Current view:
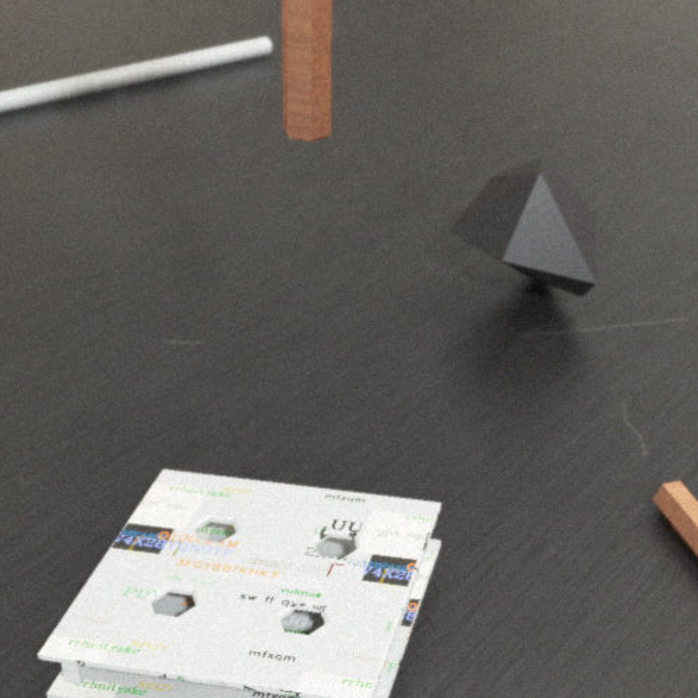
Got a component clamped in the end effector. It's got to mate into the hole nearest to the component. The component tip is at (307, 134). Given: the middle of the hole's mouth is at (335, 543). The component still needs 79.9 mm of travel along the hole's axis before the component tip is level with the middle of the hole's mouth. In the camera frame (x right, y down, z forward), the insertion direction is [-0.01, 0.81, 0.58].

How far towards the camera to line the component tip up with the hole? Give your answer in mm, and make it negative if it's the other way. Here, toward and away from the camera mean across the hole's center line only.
4.7
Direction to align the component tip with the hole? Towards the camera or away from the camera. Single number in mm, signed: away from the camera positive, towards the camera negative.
-4.7
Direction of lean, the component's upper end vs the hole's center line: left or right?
Right
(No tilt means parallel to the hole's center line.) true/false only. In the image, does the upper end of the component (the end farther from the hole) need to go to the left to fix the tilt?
true
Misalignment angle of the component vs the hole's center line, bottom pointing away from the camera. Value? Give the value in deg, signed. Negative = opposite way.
1
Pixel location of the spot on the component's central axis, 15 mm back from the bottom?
(306, 41)
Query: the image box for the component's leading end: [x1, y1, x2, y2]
[287, 126, 326, 141]
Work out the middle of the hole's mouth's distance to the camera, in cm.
26.7 cm
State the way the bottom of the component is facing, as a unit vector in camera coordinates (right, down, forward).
[-0.06, 0.80, 0.59]
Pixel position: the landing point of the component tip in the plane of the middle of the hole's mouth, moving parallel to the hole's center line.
(327, 529)
